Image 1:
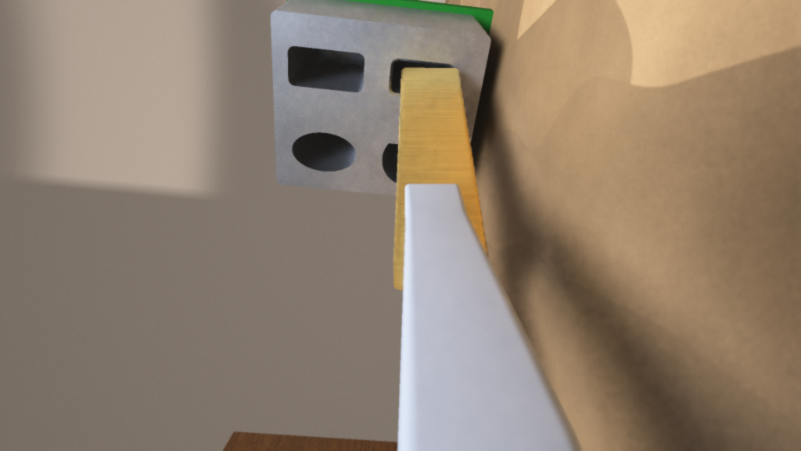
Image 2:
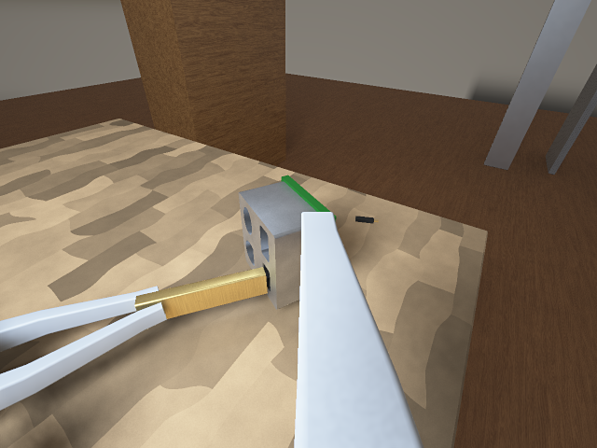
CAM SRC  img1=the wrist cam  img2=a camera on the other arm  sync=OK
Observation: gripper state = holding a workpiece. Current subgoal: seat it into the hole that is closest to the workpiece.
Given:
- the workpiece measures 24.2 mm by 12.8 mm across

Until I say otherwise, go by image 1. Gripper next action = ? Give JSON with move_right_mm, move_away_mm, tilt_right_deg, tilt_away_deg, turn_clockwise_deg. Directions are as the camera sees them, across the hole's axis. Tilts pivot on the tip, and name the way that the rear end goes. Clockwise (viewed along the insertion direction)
{"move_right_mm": -3.3, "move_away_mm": -1.1, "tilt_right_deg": 3, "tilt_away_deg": -10, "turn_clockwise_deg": 6}
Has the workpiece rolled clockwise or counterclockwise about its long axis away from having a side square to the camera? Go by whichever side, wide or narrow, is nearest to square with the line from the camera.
clockwise
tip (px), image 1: (429, 82)
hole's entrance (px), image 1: (421, 80)
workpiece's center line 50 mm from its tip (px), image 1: (433, 148)
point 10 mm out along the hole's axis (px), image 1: (422, 87)
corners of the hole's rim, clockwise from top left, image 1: (393, 60), (453, 66), (448, 99), (390, 93)
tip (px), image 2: (265, 280)
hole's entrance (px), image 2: (266, 277)
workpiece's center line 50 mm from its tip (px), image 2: (210, 293)
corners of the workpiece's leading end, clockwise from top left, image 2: (262, 266), (265, 274), (267, 294), (264, 285)
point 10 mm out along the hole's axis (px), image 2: (256, 280)
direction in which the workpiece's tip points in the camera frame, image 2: [0.94, -0.18, 0.29]
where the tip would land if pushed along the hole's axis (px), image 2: (266, 279)
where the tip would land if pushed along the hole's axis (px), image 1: (429, 81)
